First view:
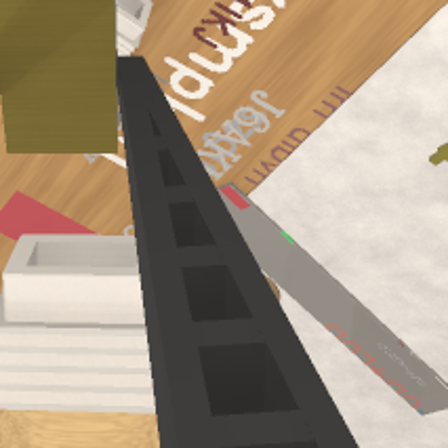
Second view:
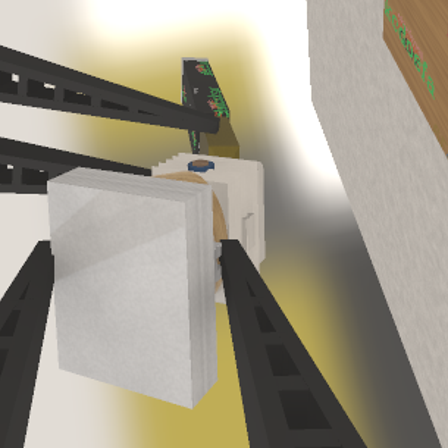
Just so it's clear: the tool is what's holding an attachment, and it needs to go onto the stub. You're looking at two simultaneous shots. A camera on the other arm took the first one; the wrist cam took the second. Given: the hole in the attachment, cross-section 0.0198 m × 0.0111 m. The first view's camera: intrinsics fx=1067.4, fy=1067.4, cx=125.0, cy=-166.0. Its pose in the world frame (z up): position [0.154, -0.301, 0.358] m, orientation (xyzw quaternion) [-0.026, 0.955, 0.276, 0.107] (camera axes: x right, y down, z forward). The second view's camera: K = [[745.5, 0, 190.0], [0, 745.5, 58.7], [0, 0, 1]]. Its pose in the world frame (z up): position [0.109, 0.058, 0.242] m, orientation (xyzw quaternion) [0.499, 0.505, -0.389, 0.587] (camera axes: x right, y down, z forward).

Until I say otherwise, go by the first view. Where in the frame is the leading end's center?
[84, 253]
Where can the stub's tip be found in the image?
[64, 138]
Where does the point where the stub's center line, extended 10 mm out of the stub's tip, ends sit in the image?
[66, 176]
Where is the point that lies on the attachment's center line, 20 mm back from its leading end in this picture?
[86, 361]
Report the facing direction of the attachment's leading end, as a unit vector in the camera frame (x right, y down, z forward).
[-0.02, -1.00, -0.01]
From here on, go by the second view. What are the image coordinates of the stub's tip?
[224, 176]
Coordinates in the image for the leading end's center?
[232, 207]
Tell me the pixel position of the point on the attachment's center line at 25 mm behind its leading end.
[187, 239]
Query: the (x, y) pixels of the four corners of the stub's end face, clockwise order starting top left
[214, 153], [234, 153], [233, 199], [213, 199]
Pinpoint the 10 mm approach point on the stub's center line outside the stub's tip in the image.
[227, 188]
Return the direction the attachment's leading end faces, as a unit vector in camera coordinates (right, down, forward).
[0.48, -0.14, 0.87]
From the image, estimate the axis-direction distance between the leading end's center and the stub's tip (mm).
30.2 mm
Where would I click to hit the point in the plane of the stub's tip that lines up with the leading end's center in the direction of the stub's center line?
[221, 169]
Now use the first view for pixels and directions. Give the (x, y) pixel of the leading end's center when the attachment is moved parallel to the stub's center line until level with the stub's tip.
[78, 142]
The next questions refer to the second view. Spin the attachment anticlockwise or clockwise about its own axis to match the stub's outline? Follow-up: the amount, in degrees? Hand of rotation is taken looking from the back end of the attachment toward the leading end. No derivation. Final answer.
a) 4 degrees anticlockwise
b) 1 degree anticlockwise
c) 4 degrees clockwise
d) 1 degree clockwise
c
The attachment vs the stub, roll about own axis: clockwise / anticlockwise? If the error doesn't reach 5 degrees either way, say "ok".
ok
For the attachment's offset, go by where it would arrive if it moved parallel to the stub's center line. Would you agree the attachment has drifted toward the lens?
Yes
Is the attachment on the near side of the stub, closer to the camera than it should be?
Yes
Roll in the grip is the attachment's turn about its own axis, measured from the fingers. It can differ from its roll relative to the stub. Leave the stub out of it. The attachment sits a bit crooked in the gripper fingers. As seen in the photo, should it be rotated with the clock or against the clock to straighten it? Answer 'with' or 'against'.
with
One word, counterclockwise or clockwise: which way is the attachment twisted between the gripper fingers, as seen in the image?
counterclockwise
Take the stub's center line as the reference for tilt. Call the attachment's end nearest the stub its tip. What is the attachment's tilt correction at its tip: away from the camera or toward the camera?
The tip needs 12° toward the camera.
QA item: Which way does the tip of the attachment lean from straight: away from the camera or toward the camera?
The tip leans 12° away from the camera.
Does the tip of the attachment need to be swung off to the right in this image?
No.
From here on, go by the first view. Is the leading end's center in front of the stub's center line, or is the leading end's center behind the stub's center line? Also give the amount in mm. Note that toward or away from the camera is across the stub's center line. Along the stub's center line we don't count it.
in front, 1.2 mm
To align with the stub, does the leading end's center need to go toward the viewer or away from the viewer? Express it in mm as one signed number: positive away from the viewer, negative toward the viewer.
1.2
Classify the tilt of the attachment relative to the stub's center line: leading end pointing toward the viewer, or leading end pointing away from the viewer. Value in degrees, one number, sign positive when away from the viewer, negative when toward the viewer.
32
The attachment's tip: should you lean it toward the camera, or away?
toward
